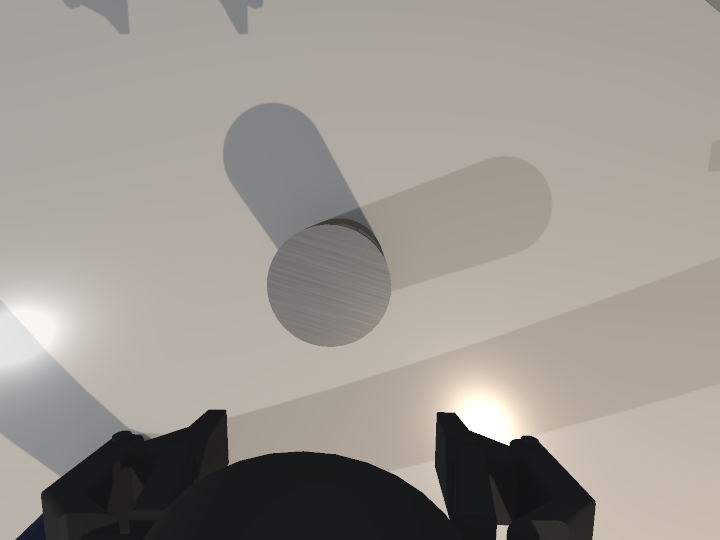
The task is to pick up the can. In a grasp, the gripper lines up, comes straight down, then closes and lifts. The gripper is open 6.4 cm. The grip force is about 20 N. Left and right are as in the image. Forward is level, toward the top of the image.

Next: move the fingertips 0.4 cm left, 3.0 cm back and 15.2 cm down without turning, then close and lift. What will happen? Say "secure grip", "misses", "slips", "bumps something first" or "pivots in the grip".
misses

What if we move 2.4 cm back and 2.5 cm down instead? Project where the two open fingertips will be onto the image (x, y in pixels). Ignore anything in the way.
(251, 460) and (423, 462)

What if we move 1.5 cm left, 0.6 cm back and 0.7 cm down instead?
(189, 441) and (384, 443)

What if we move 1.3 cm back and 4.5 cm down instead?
(263, 407) and (417, 409)

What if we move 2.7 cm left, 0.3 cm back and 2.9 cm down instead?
(179, 403) and (349, 405)
